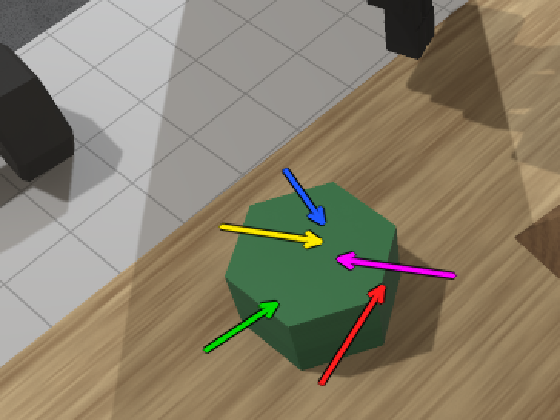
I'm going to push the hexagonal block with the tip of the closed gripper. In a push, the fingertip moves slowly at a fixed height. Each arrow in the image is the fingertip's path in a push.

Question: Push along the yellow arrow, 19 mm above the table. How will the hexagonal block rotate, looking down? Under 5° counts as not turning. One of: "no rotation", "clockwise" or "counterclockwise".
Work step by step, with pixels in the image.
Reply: The push goes from (222, 226) to (319, 241).
In the image, it goes mostly right.
The center of mass is at (317, 275).
The push's line passes above the center of mass.
Pushing right, above the center of mass, turns it clockwise.
Answer: clockwise
